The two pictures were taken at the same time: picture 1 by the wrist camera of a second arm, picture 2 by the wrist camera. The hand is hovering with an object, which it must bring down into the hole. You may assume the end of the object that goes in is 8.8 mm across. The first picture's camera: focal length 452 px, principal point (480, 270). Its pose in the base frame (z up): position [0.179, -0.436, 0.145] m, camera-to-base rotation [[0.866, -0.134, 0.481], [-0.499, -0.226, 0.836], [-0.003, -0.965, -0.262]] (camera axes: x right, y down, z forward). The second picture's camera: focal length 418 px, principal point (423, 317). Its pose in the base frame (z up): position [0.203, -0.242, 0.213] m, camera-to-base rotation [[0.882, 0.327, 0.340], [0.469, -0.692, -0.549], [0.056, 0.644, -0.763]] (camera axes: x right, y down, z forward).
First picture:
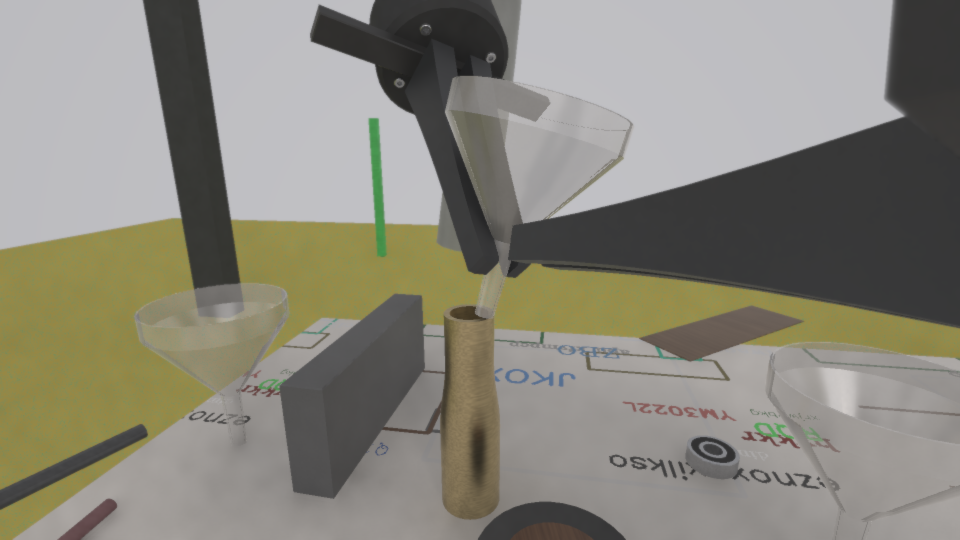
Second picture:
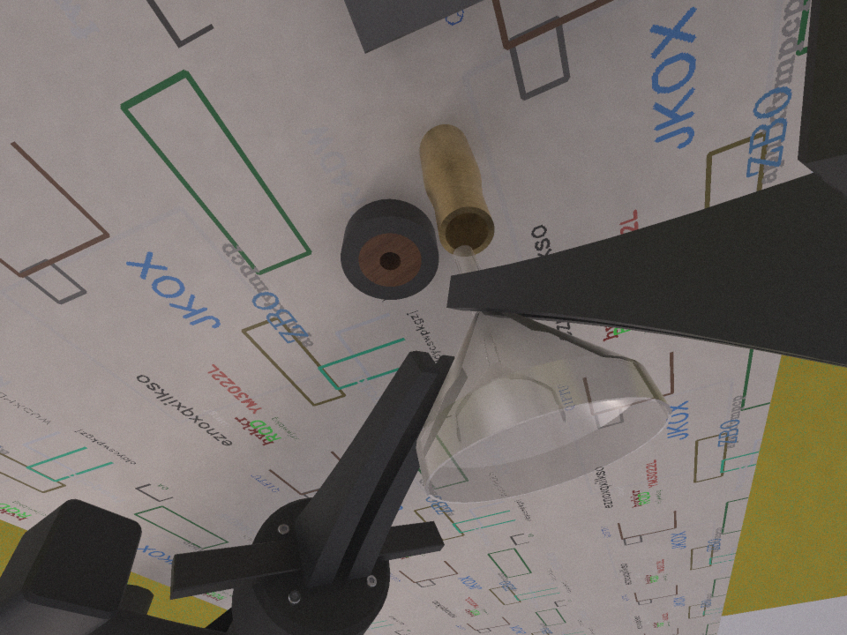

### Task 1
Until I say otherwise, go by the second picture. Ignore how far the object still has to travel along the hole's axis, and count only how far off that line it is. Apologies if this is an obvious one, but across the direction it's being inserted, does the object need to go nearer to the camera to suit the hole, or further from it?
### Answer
nearer
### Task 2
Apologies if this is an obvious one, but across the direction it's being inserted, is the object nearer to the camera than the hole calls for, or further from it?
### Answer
further
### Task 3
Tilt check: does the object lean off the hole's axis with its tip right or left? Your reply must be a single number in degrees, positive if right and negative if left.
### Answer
-5.7
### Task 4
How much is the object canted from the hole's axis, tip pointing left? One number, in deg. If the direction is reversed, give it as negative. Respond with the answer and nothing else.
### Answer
5.7
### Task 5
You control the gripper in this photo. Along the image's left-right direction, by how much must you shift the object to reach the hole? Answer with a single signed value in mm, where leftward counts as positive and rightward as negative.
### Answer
-3 mm
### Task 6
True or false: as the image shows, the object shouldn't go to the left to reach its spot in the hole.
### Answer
True
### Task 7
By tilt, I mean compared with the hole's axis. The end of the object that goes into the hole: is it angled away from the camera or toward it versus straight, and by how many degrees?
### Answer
Toward the camera, 13.8°
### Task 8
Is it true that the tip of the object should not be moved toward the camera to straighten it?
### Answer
Yes
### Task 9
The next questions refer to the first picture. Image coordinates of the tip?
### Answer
(484, 314)
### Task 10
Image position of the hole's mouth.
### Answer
(469, 312)
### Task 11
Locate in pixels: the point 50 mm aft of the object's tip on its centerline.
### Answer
(520, 181)
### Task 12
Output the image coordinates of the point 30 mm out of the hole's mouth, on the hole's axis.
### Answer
(468, 235)
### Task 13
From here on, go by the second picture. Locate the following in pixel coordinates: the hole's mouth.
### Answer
(466, 232)
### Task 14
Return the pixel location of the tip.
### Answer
(462, 252)
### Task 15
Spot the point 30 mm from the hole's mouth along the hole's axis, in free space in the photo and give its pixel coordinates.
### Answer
(480, 283)
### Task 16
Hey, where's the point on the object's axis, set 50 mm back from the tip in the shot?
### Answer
(510, 372)
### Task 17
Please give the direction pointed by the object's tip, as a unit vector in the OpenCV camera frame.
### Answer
[-0.22, -0.77, 0.60]
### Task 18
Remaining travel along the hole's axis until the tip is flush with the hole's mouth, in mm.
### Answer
1 mm
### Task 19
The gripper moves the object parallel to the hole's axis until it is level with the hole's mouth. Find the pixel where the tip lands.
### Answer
(462, 251)
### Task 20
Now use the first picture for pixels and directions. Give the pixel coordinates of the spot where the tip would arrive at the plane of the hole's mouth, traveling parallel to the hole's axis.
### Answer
(484, 317)
